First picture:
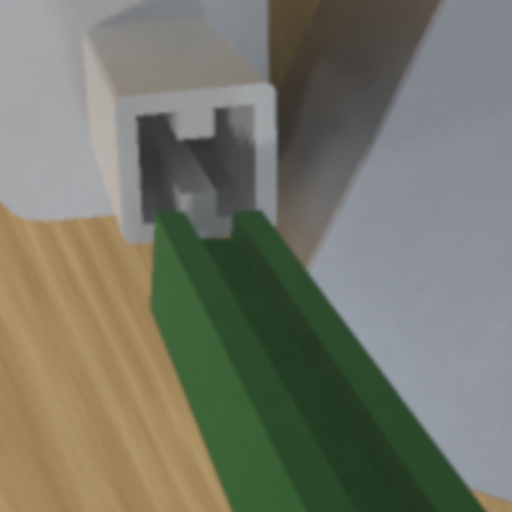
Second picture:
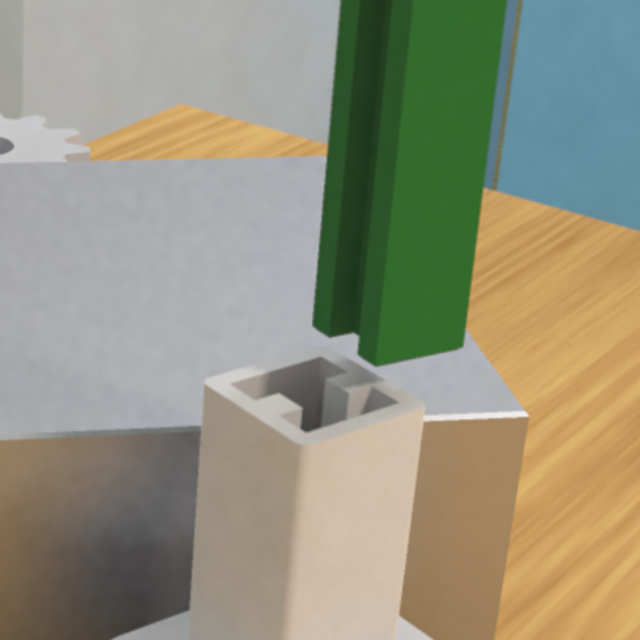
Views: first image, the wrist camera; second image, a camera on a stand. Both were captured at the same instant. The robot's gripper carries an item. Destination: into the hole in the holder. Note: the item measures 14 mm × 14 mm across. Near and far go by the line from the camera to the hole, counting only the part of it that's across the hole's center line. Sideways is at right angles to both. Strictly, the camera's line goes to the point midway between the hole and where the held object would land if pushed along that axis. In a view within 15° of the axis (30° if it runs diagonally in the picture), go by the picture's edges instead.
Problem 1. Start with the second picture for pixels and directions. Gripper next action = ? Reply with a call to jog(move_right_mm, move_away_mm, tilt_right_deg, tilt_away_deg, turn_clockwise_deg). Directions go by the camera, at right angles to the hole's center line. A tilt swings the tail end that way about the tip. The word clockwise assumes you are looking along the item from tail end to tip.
jog(-8.5, -7.5, 0, -2, -6)
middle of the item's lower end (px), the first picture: x=204, y=258
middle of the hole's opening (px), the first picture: x=197, y=165
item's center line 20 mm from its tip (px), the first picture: x=244, y=331
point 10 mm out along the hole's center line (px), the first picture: x=212, y=191
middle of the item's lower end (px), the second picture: x=386, y=340
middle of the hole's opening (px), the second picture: x=314, y=393
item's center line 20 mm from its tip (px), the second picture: x=402, y=192
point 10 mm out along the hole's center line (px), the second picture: x=320, y=322
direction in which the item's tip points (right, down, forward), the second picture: [-0.04, 0.89, 0.46]
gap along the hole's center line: 4.9 mm
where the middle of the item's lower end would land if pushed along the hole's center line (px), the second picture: x=382, y=374
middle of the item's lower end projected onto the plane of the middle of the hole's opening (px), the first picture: x=196, y=243
